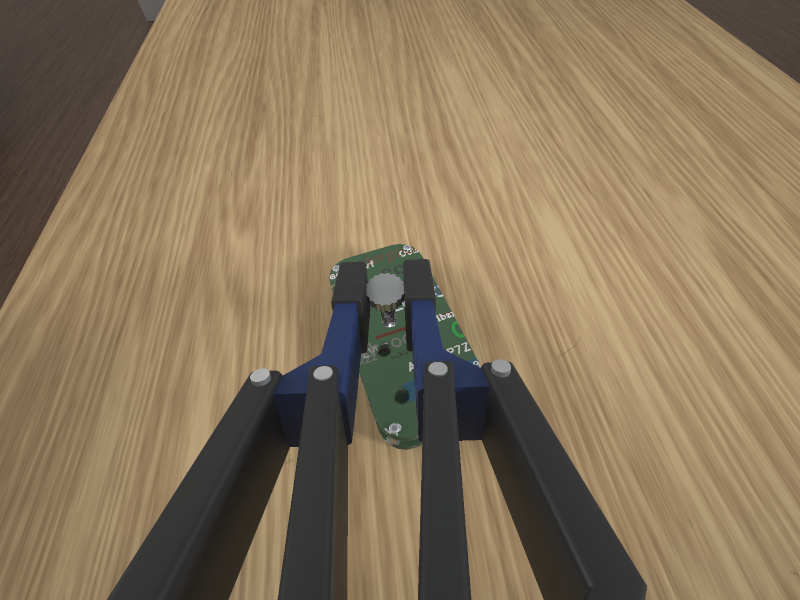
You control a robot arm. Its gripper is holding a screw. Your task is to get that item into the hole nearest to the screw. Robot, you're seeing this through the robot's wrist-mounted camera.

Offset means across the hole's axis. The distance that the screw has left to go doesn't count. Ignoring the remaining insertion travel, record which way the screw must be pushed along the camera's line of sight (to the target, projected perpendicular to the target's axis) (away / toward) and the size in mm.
Toward, 2 mm
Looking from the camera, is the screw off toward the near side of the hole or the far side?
Far side
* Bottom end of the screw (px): (389, 321)
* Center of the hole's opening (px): (383, 349)
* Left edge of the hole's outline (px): (376, 349)
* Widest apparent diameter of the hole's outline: 14 px
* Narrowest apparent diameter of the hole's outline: 12 px
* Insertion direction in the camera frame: [0.02, 0.57, 0.82]
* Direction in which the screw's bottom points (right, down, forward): [0.04, 0.55, 0.83]
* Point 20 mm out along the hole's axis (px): (381, 326)
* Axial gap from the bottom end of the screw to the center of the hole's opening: 19 mm
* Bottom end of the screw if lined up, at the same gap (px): (381, 327)
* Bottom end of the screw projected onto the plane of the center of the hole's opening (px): (391, 343)
